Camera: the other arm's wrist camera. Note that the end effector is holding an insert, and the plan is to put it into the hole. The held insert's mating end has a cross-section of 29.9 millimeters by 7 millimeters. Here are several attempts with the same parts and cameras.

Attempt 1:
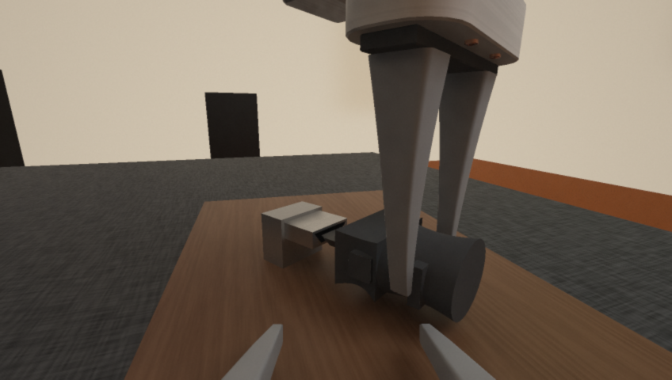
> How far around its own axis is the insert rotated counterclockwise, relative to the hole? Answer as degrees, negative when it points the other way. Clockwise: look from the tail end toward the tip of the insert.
0

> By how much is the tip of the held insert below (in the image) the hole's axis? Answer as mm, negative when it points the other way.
0.3

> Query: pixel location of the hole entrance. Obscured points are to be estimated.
(330, 232)

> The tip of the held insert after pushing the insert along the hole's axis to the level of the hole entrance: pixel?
(330, 233)

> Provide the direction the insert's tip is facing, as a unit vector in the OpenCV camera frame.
[-0.76, -0.16, 0.62]

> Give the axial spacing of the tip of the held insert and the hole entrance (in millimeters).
2.3 mm

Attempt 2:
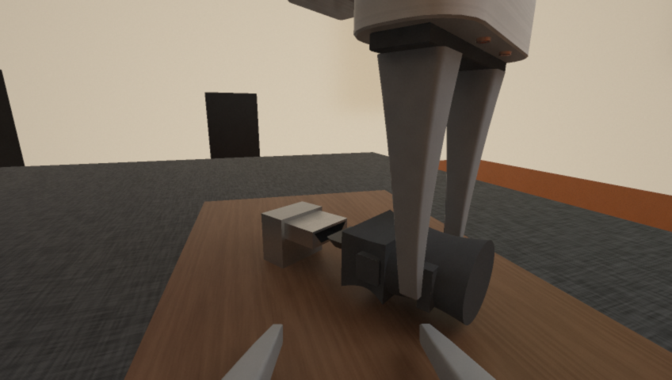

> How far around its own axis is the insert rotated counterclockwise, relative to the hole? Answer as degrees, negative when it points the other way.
0

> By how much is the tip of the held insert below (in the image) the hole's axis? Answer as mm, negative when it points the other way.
0.0

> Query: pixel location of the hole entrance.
(330, 232)

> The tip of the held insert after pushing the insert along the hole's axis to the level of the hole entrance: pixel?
(330, 232)

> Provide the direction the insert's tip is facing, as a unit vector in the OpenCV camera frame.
[-0.77, -0.16, 0.62]

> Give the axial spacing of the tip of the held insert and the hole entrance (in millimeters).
6.8 mm

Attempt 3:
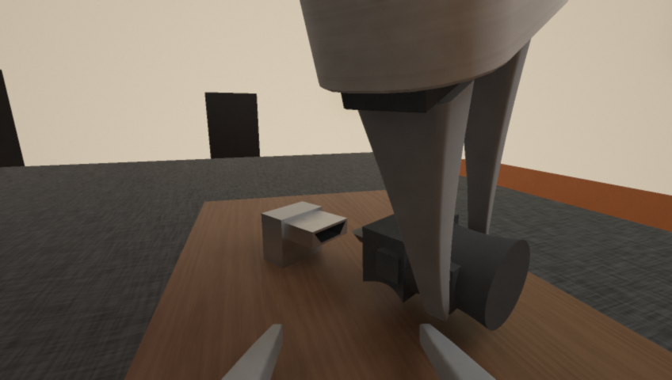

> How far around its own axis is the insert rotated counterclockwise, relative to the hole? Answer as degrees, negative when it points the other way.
3

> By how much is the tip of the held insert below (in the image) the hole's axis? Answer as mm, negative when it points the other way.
-8.4

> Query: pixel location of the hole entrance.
(330, 232)

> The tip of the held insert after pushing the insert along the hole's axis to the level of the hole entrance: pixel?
(339, 222)

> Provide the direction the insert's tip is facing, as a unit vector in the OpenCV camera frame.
[-0.67, -0.18, 0.72]

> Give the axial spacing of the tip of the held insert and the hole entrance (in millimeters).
20.6 mm

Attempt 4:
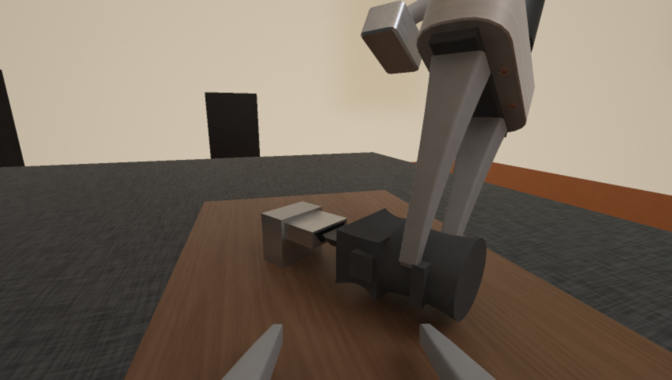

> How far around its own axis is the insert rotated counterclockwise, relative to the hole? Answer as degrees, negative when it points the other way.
0

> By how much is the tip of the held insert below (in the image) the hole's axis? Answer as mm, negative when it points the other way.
-0.2

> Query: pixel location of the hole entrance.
(330, 232)

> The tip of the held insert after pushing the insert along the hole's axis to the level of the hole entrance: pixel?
(330, 232)

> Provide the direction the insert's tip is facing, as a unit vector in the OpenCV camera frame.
[-0.77, -0.16, 0.62]

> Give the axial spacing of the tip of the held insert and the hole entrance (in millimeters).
2.8 mm

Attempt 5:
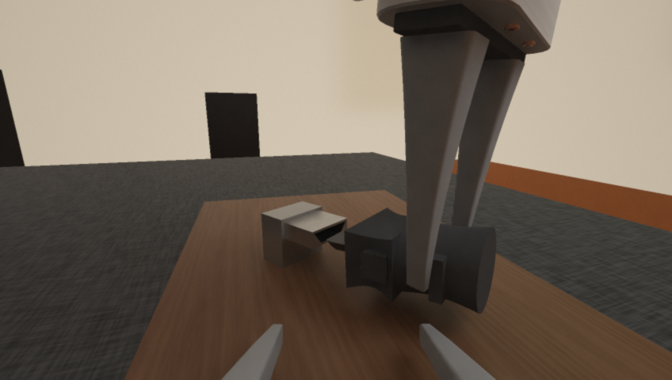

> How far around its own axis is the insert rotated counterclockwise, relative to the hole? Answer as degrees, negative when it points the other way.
0

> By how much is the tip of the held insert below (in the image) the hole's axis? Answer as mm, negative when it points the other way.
1.8

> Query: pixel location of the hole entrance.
(330, 232)

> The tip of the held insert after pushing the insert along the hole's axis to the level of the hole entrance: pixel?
(326, 234)

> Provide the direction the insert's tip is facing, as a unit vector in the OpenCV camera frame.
[-0.82, -0.08, 0.57]

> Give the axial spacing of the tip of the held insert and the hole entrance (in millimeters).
9.1 mm

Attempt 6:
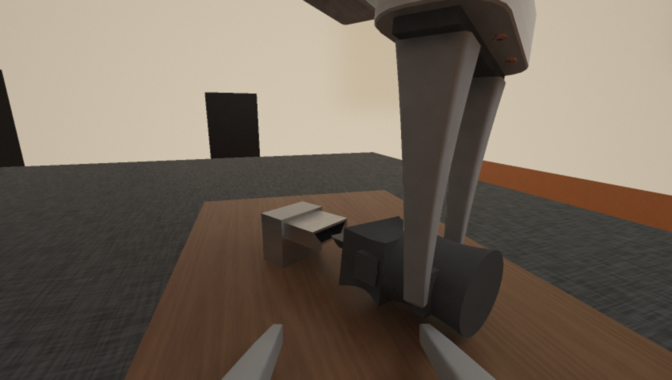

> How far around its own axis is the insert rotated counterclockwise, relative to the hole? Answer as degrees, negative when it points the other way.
-6

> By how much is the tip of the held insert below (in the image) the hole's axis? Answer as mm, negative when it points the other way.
-0.2

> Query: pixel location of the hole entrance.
(330, 232)

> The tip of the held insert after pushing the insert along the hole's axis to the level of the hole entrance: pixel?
(330, 232)

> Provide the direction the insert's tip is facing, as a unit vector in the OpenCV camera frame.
[-0.70, -0.19, 0.69]

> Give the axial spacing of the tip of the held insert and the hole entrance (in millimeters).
11.4 mm
